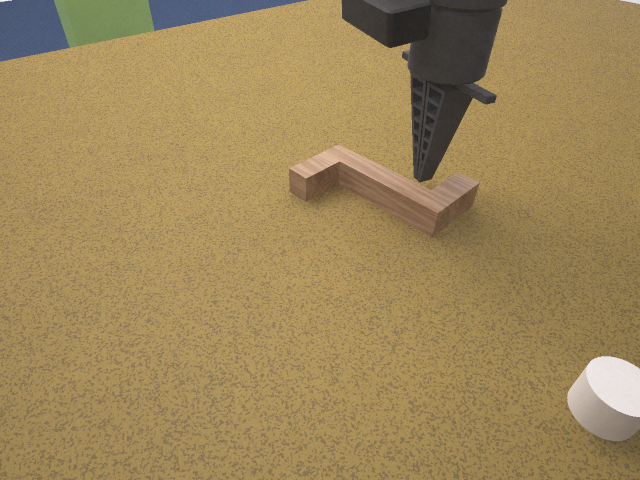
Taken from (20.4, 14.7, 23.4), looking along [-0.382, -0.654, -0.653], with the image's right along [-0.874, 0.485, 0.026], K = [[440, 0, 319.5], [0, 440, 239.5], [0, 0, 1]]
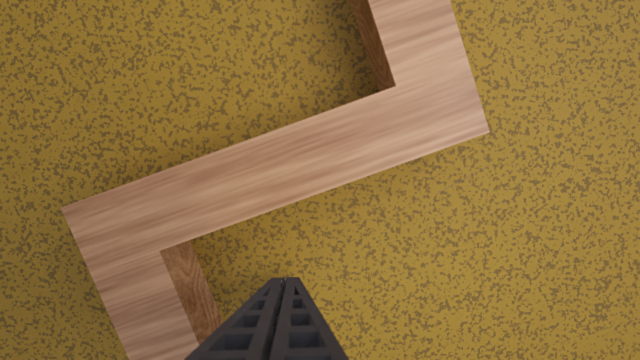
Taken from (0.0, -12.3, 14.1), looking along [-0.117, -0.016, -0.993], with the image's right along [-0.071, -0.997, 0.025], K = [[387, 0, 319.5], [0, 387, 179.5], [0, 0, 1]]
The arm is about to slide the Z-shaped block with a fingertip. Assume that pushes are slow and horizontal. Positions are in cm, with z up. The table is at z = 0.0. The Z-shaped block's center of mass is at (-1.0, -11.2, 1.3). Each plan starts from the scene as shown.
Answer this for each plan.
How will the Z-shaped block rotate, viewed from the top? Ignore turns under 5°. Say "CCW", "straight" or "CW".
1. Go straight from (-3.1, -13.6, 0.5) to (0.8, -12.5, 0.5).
CCW
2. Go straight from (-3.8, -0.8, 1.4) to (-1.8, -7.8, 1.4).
straight
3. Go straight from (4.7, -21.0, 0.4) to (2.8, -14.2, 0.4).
CCW
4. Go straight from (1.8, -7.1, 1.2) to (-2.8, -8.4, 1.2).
CCW
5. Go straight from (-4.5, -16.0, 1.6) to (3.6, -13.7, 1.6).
CCW
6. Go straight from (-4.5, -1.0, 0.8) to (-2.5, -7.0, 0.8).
straight
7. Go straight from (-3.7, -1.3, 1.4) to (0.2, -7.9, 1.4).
CW
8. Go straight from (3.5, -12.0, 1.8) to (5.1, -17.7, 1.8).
CW
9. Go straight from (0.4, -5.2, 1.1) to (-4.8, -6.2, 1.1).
CCW
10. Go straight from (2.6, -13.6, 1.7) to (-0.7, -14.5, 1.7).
CW
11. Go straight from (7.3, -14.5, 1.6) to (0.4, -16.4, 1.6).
CW
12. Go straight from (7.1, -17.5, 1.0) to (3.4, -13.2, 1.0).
CCW
